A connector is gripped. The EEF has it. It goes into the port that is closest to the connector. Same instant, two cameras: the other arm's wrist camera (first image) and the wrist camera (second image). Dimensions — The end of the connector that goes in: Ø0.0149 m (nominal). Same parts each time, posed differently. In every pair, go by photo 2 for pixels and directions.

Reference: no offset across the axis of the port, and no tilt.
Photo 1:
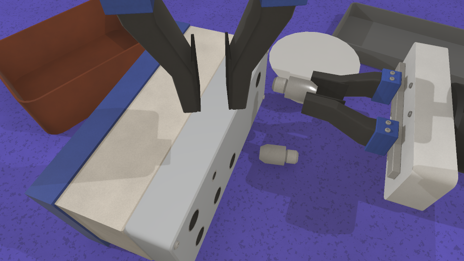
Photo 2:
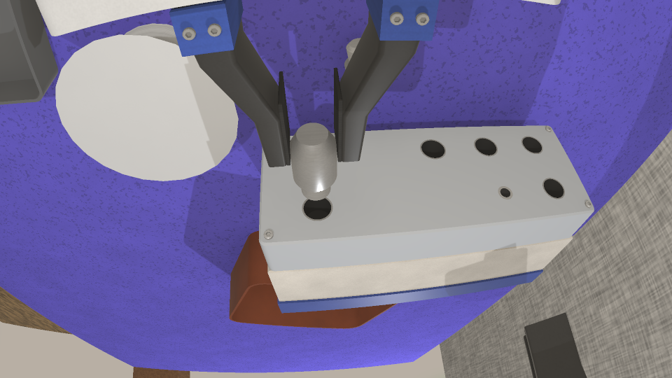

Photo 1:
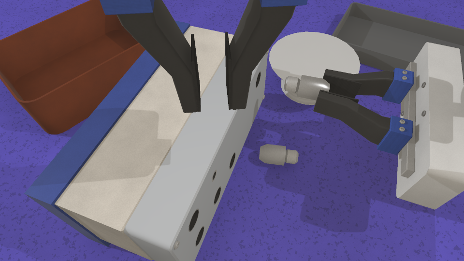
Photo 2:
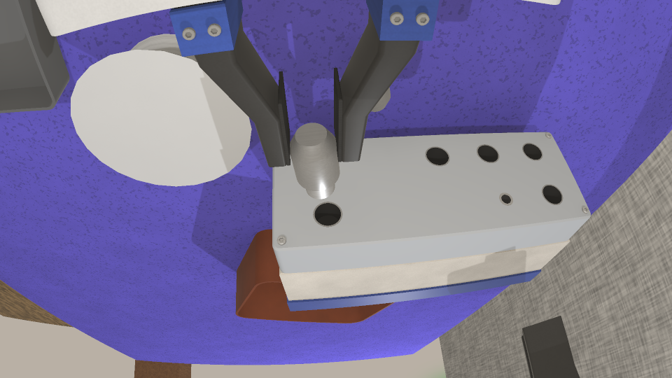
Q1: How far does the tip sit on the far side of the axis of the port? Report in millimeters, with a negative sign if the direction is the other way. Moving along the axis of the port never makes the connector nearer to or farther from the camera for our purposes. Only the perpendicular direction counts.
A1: -0.9
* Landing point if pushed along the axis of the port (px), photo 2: [322, 215]

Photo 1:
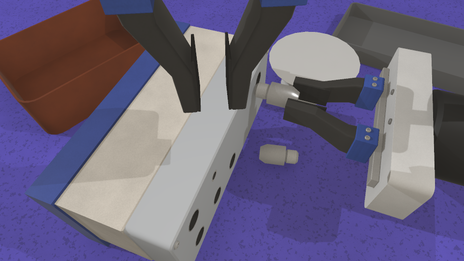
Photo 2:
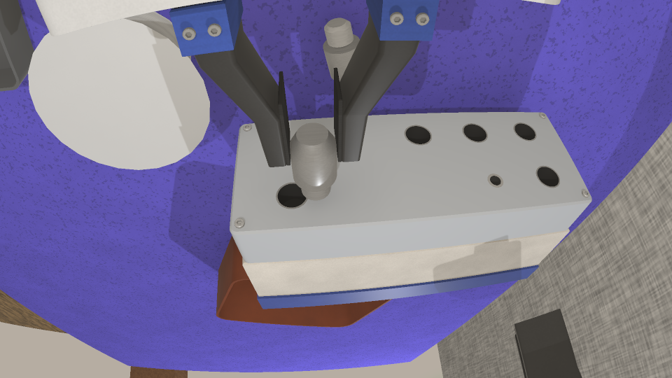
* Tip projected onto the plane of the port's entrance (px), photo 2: [316, 192]

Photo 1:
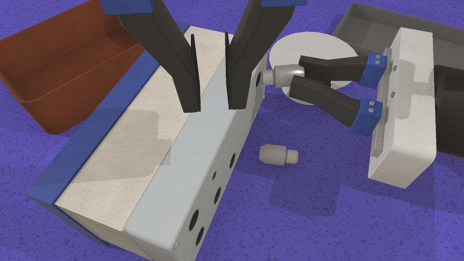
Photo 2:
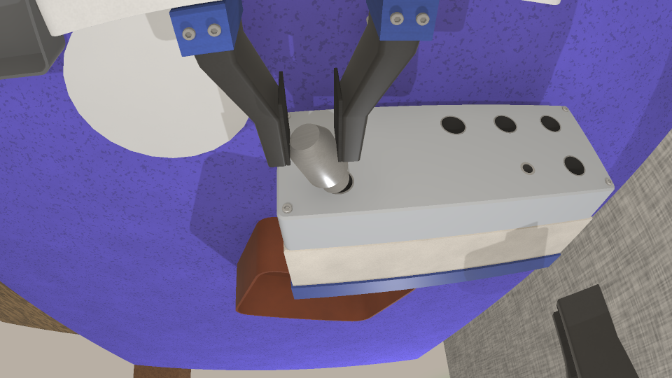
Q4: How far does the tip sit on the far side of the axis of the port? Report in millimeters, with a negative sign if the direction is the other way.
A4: -2.3
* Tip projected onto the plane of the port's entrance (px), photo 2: [336, 184]

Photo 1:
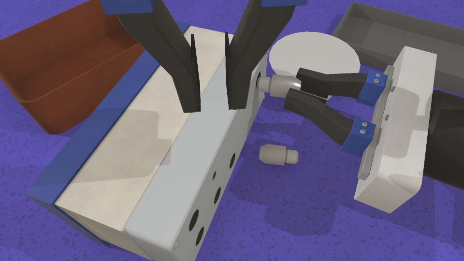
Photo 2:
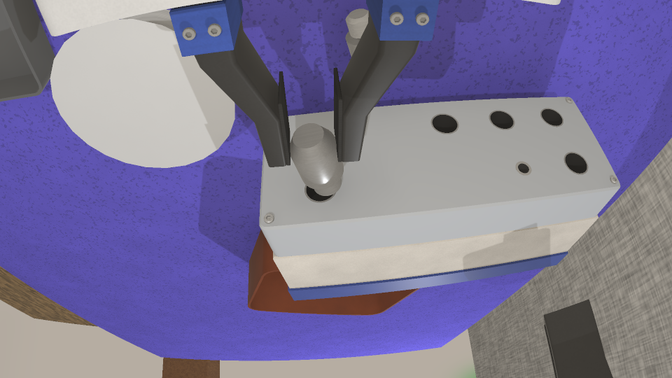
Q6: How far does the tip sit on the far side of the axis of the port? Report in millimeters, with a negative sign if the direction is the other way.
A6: 0.6
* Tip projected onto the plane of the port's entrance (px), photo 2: [328, 186]
